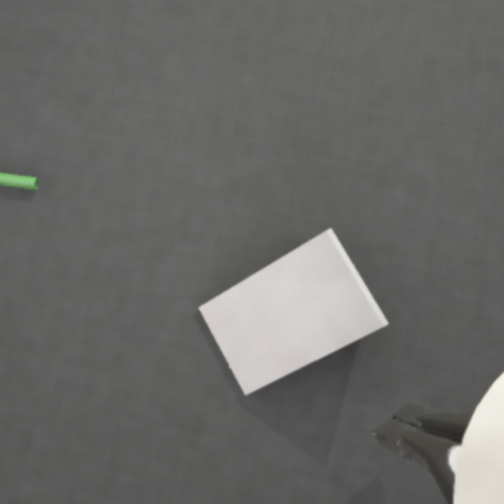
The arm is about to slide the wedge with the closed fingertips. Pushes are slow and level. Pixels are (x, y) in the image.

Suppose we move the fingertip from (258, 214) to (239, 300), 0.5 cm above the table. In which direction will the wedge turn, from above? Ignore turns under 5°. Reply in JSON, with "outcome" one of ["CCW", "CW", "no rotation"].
{"outcome": "CCW"}
